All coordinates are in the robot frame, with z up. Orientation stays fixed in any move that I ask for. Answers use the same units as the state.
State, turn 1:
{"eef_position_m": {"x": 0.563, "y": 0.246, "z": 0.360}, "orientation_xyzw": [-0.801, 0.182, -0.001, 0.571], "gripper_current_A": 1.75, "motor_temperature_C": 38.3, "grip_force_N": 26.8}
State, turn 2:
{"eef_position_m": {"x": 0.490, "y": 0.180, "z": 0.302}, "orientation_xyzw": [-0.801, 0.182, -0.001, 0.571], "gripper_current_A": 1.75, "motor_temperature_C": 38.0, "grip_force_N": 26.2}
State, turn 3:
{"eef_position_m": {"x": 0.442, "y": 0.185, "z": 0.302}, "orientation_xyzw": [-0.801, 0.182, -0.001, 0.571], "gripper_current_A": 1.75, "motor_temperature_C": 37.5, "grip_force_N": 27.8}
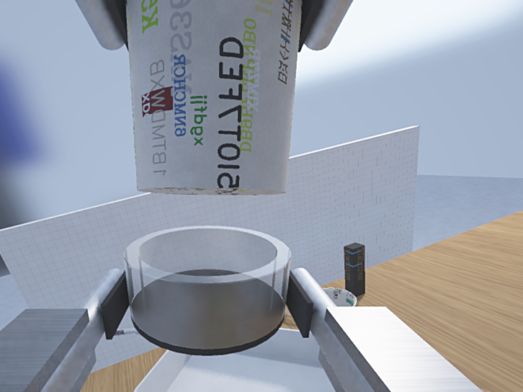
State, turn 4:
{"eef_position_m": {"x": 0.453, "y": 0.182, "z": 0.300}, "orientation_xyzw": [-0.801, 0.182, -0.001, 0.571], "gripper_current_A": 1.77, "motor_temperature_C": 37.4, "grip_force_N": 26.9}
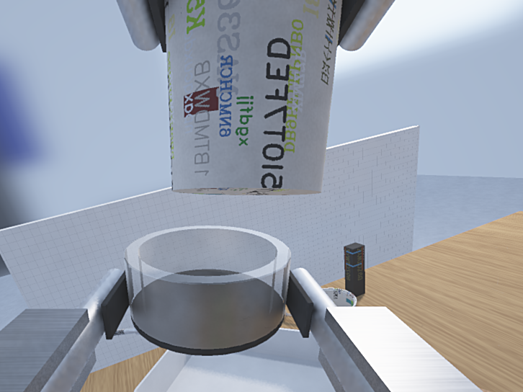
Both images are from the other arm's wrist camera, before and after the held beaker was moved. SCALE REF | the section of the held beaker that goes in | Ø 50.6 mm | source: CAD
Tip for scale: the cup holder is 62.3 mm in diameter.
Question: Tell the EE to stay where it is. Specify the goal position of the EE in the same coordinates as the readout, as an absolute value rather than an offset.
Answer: {"x": 0.453, "y": 0.182, "z": 0.300}

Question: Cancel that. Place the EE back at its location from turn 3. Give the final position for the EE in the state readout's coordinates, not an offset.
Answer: {"x": 0.442, "y": 0.185, "z": 0.302}
